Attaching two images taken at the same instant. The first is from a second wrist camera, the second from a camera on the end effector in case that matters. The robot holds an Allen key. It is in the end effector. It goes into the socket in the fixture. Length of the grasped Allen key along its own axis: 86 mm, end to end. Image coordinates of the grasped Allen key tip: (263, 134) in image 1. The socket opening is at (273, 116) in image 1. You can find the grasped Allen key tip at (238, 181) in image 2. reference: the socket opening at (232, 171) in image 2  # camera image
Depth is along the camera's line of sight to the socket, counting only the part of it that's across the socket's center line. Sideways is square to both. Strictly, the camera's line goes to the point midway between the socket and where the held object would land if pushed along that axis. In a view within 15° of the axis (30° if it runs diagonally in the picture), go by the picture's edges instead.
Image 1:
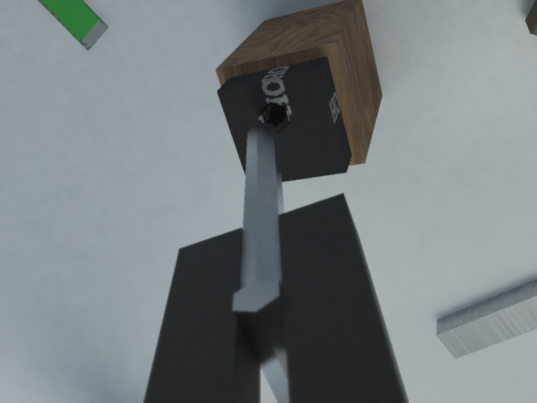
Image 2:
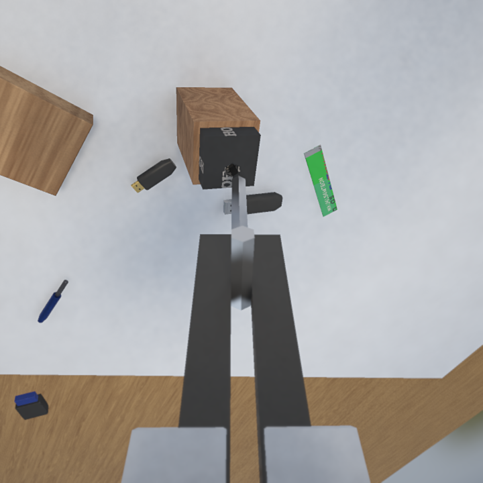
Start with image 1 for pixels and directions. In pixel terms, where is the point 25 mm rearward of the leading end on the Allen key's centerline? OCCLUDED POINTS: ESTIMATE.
(263, 171)

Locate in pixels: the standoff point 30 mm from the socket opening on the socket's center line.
(244, 163)

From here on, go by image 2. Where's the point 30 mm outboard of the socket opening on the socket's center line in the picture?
(248, 199)

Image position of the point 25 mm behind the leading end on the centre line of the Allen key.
(239, 208)

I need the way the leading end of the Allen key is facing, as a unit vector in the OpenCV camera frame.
[-0.02, -0.64, 0.77]

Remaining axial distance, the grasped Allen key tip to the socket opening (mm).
12.5 mm

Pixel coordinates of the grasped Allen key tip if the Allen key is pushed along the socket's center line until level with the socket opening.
(232, 170)

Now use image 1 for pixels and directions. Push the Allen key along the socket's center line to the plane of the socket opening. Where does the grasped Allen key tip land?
(273, 117)

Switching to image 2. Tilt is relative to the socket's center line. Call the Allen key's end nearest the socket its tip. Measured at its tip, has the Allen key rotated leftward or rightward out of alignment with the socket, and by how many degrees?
Rightward, 13.9°

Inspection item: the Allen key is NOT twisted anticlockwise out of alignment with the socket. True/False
False

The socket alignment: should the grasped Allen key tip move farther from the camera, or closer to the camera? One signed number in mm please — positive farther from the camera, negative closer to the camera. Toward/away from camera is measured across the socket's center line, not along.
0.1

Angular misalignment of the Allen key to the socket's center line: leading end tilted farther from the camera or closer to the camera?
Farther

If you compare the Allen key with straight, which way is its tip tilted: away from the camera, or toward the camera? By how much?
Away from the camera, 7.6 degrees

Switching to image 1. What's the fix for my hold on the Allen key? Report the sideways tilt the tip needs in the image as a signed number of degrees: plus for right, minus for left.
14.9°

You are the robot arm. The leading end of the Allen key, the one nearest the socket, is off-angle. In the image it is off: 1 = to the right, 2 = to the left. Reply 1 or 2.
2
